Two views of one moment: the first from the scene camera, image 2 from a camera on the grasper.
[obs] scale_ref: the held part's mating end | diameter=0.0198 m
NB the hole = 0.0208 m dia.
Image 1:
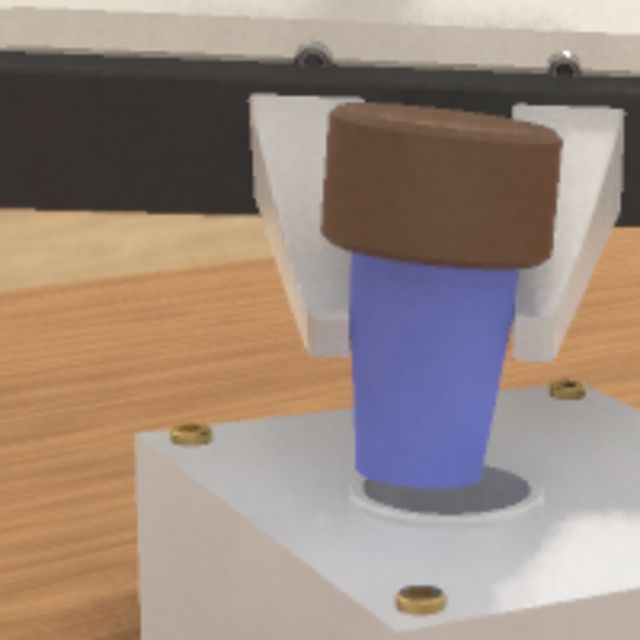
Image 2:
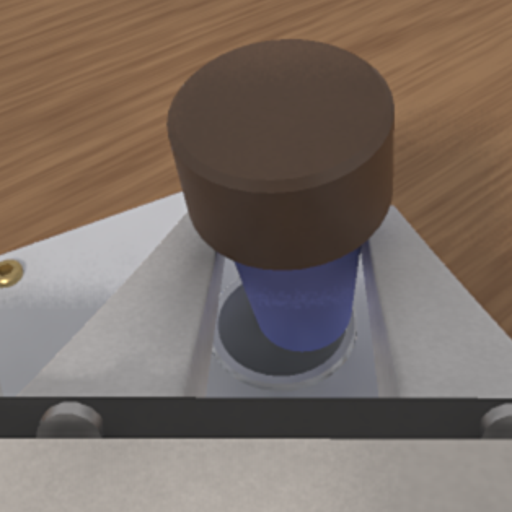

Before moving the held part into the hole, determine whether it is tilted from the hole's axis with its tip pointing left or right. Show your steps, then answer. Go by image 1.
Tip at (418, 472)
30 mm back along its center line: (438, 235)
If it were straight, that would be at (421, 237)
The difference has a component of 16.8 px right
At about 8.43 px/mm, that's 16.8 / 8.43 = 2.0 mm
Its upper end leans asin(2.0 / 30) = 4° that way, so its tip points left
=> Left
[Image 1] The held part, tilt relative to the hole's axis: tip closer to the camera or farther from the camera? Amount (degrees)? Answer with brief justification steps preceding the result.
Tip at (418, 472)
30 mm back along its center line: (438, 235)
If it were straight, that would be at (421, 237)
The difference has a component of 4.1 px farther from the camera
At about 1.77 px/mm, that's 4.1 / 1.77 = 2.3 mm
Its upper end leans asin(2.3 / 30) = 4° that way, so its tip points closer to the camera
=> Closer, 4°
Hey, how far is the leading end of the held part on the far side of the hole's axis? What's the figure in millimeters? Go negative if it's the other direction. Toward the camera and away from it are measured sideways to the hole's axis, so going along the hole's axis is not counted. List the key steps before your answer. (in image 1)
Image 1: tip at (418, 472), hole at (447, 487)
Image 2: tip at (304, 309), hole at (282, 320)
Let g be the gap along the axis, d the offset away from image 1's camera, and s the offset to the right in image 1
s ≈ -3.5 mm
In image 1 it looks 1.8 mm out along the axis: 0.95 g + 0.32 d = 1.8
In image 2 it looks 1.6 mm out along the axis: 0.61 g - 0.79 d + 0.02 s = 1.6
Solving: g = 2.1 mm, d = -0.5 mm
=> -0.5
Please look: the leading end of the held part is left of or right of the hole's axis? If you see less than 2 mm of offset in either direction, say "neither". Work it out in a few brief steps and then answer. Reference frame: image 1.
Tip at (418, 472), hole at (447, 487)
Gap along the axis ≈ 2.1 mm
Pushed straight in, it lands at (418, 488)
Its miss has a component of 28.8 px left
Scale that way ≈ 8.13 px/mm
Offset = 28.8 / 8.13 = 3.5 mm
=> Left
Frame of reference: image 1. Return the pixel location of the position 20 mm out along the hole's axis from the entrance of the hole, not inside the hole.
(449, 333)
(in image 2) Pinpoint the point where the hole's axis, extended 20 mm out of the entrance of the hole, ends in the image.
(279, 234)
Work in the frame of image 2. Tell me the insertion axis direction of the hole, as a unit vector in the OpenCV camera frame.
[0.00, 0.78, 0.63]
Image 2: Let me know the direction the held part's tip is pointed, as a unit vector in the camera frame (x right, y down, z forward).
[0.07, 0.72, 0.69]
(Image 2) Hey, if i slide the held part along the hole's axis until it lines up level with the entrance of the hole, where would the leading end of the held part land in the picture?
(304, 317)
